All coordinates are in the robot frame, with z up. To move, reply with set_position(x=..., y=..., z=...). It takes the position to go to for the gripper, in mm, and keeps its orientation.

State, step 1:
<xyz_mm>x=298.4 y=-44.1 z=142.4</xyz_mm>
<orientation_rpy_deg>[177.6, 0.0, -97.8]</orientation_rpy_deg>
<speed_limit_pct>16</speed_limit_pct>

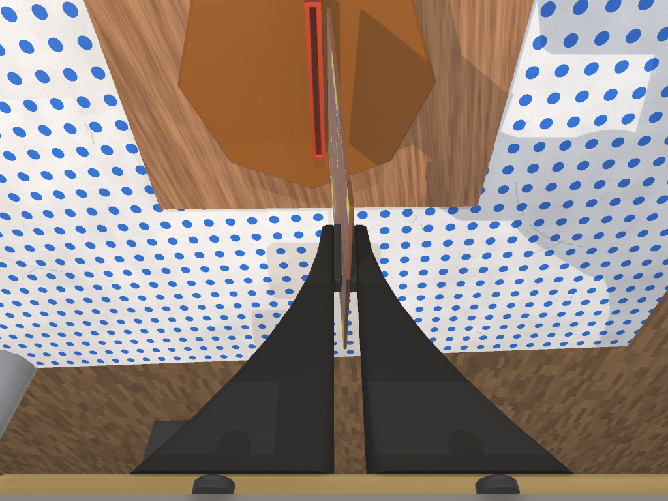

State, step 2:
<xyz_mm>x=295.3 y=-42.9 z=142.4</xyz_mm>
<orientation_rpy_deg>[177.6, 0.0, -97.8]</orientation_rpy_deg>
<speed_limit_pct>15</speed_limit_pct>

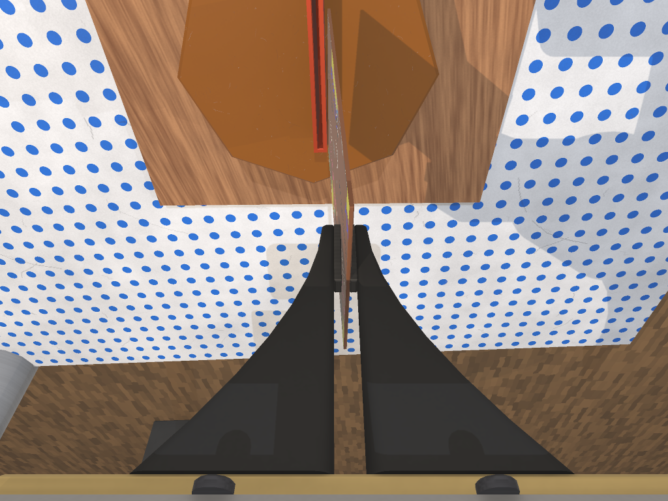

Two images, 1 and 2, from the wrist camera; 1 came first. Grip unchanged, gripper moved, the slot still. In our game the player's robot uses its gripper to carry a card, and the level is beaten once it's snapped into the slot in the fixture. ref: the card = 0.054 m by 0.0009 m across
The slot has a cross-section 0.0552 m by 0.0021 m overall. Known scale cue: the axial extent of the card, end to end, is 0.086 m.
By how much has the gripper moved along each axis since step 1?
x=-3.1 y=1.2 z=0.0

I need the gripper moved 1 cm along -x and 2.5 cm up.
set_position(x=285.3, y=-42.9, z=167.4)
